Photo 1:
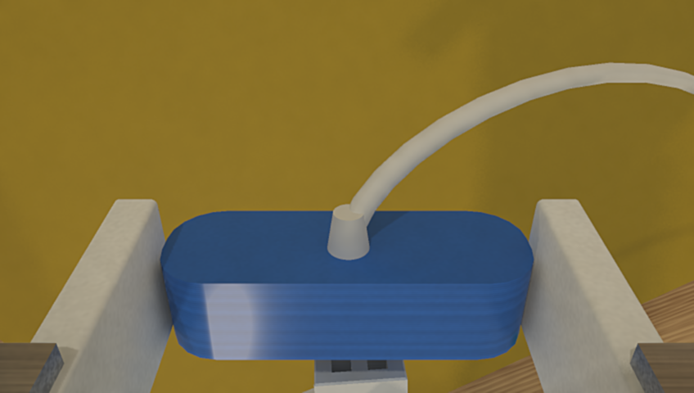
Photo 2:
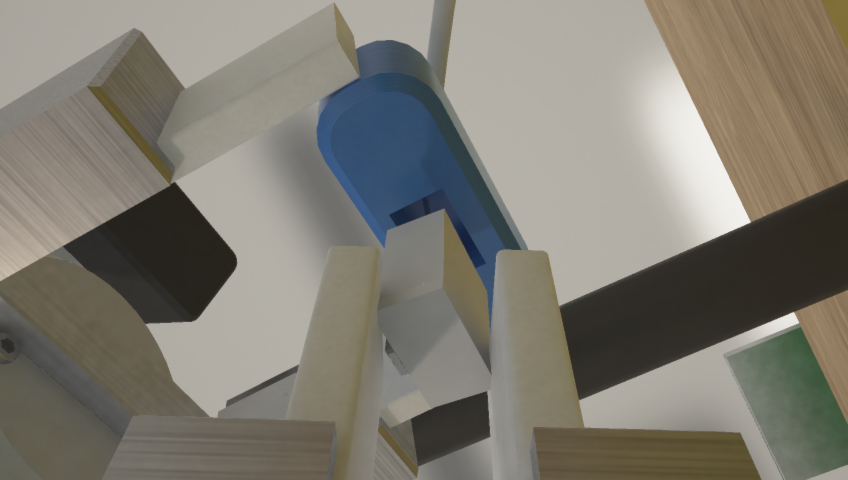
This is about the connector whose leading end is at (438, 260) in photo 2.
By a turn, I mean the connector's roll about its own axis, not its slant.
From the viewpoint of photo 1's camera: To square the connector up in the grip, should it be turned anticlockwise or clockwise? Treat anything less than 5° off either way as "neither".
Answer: anticlockwise
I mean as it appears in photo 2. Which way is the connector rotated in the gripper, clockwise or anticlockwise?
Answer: anticlockwise
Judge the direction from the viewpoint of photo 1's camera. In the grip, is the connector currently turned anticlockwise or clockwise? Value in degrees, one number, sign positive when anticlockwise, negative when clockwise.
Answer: -25
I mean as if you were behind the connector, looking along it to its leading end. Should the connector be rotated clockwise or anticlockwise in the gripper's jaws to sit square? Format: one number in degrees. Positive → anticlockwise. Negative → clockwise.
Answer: -25
